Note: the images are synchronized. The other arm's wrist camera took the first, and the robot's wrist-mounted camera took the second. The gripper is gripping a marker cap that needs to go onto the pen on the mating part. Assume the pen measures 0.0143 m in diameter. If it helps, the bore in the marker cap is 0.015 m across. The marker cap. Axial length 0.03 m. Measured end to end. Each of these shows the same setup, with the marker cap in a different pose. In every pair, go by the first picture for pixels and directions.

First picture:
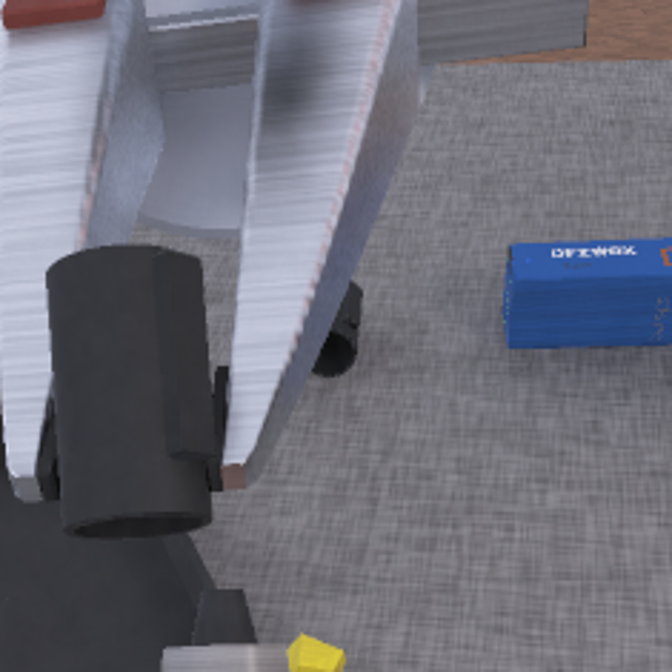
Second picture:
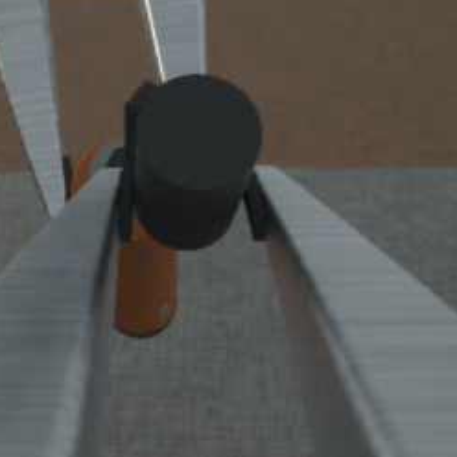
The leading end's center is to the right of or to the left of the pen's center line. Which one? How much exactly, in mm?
left, 9.0 mm

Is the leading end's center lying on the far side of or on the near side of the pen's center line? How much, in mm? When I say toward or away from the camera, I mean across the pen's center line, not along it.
far side, 13.1 mm

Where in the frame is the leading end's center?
(138, 527)

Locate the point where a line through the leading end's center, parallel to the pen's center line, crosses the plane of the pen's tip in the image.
(140, 602)

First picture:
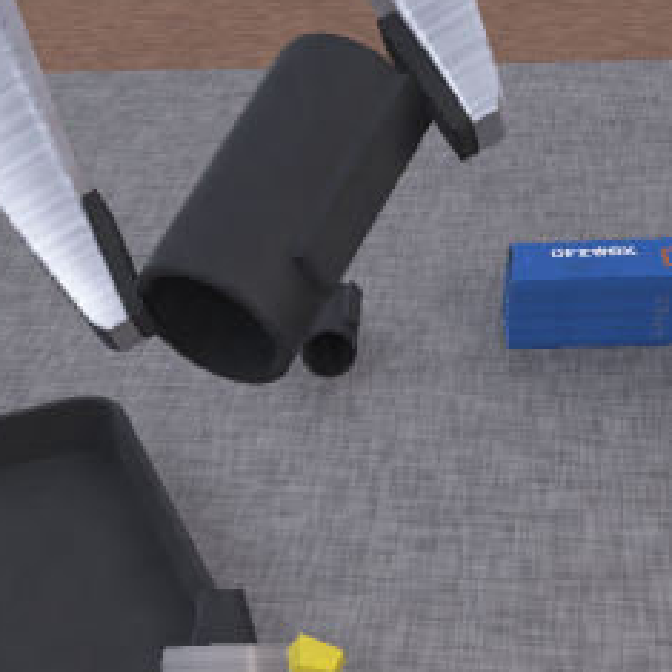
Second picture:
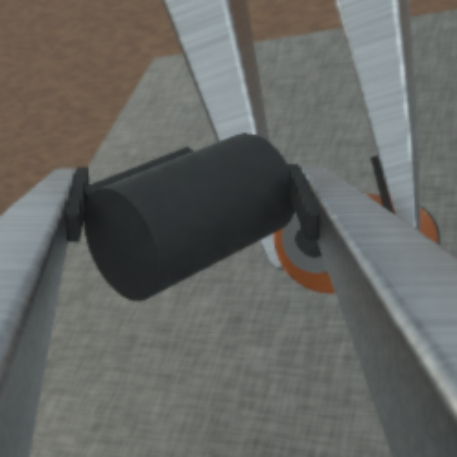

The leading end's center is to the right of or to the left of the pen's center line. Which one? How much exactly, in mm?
left, 0.6 mm

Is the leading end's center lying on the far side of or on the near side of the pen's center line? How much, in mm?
near side, 9.6 mm

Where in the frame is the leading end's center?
(209, 329)

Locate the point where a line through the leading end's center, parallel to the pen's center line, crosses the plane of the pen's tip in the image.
(217, 582)

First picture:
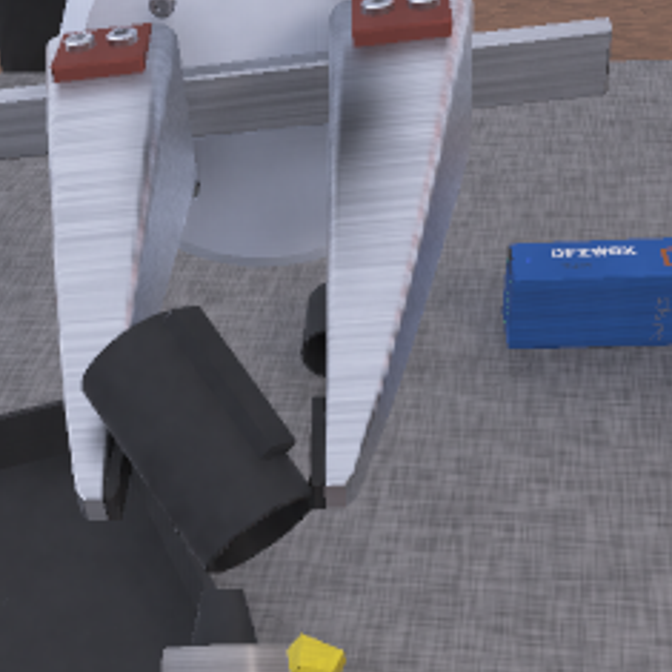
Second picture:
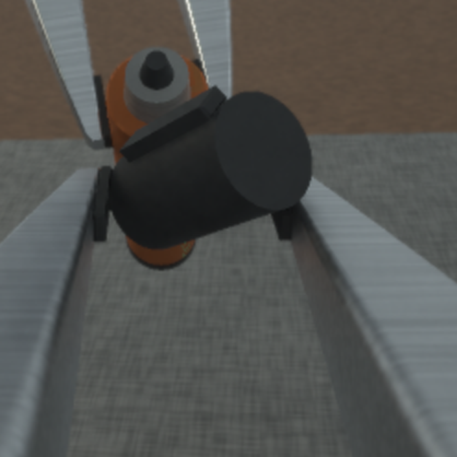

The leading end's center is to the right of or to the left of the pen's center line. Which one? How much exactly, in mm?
right, 4.7 mm

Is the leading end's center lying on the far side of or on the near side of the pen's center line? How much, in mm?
far side, 31.4 mm

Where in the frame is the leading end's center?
(262, 535)

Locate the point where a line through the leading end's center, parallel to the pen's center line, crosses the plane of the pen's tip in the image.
(264, 609)
